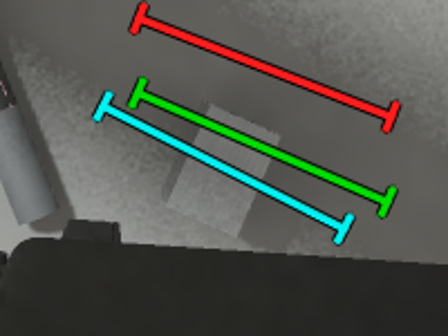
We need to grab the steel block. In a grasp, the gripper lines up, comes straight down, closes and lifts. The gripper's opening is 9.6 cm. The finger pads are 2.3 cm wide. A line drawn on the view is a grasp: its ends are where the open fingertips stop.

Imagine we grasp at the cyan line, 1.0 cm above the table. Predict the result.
It's held firmly, and lifts cleanly.
